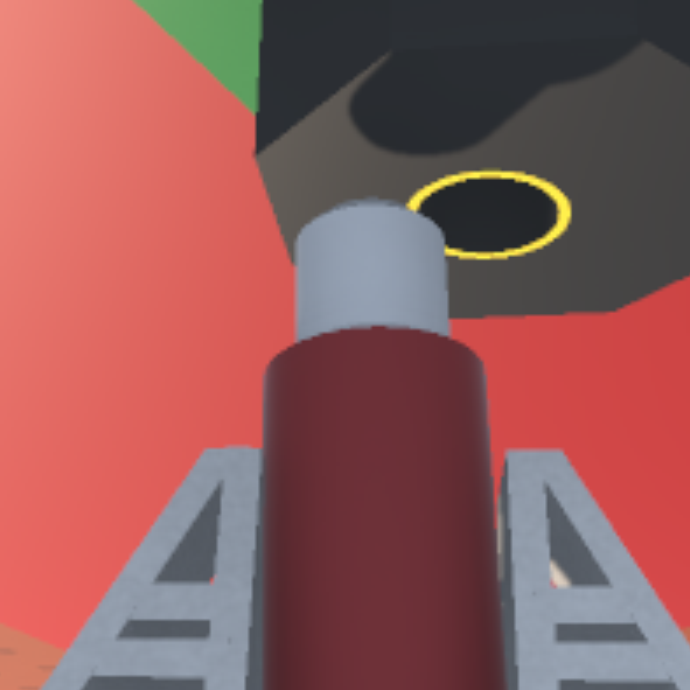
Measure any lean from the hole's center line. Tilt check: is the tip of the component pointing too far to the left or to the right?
left
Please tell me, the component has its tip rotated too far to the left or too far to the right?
Too far to the left.
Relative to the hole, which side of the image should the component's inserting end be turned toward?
Right
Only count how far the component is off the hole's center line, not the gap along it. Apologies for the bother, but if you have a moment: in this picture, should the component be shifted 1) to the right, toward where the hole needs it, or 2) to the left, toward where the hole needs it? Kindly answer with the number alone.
1
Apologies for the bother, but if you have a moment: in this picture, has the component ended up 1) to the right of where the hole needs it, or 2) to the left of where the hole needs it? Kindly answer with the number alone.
2
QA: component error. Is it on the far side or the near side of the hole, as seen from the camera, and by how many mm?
Near side, 8.4 mm
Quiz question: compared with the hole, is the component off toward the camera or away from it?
Toward it
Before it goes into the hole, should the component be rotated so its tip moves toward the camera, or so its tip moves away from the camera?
It should be rotated so its tip moves toward the camera.
